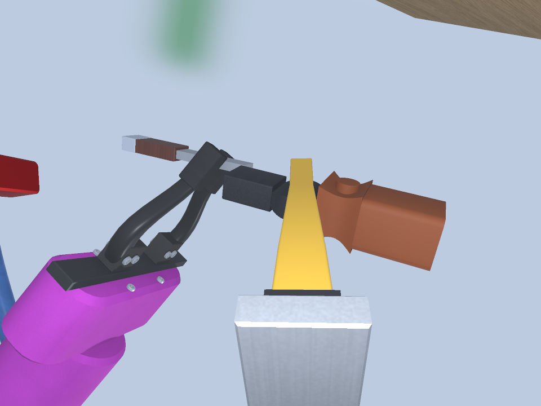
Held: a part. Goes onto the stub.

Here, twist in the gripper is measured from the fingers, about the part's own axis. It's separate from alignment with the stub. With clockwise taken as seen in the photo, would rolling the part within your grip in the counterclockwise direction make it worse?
No

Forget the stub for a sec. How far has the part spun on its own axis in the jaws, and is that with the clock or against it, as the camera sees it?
17 degrees with the clock

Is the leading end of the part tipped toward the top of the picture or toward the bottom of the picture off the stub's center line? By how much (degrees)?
Up, 1 degree

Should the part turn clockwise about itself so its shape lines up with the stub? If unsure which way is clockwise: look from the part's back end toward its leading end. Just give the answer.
Yes

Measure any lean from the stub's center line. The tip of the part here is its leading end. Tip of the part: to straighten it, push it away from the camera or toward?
Away

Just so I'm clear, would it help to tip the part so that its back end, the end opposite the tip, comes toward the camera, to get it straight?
Yes

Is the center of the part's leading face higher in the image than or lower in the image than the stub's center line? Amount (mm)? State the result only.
Lower, 8.3 mm

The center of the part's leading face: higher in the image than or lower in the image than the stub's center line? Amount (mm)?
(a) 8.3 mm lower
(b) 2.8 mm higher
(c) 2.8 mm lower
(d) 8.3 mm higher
a

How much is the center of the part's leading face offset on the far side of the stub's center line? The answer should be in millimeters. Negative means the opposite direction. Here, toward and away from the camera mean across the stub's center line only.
-34.0

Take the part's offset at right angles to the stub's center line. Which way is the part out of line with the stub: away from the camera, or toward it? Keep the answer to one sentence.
It is out of line toward the camera.

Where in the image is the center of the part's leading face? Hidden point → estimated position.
[231, 181]

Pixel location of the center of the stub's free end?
[248, 168]

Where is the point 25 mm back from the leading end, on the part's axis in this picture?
[280, 194]

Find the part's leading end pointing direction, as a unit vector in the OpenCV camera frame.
[-0.92, -0.25, 0.30]

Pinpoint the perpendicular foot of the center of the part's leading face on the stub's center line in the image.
[263, 172]

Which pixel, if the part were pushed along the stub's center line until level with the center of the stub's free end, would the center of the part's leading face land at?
[214, 177]
